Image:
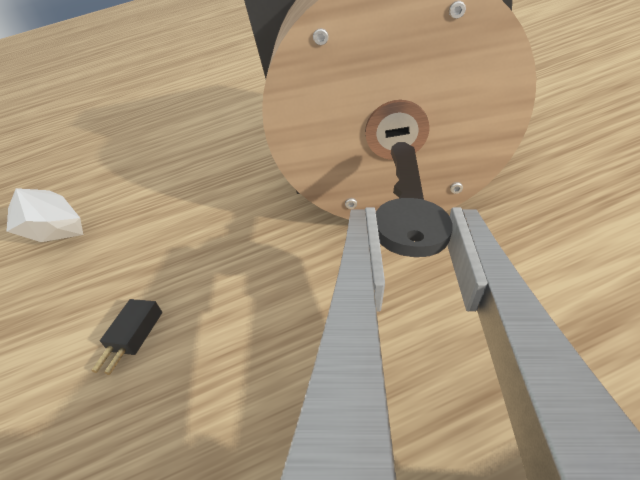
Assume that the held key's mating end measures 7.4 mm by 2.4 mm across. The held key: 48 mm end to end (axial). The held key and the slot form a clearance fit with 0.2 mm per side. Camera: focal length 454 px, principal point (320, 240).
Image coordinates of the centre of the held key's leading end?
(400, 145)
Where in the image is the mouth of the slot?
(397, 132)
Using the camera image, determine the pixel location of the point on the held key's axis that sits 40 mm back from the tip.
(412, 229)
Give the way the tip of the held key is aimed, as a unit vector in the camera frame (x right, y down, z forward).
[0.06, -0.66, 0.75]
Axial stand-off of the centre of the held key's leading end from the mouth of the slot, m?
0.009 m
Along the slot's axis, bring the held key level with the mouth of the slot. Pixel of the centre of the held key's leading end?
(397, 132)
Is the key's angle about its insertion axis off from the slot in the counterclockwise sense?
No.
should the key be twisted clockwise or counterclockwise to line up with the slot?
counterclockwise
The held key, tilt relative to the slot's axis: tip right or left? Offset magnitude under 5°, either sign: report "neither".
neither
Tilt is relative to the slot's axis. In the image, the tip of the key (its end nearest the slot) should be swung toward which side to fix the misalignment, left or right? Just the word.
left
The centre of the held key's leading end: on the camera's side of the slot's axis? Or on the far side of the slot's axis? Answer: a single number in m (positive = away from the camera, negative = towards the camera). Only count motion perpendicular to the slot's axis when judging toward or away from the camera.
0.000
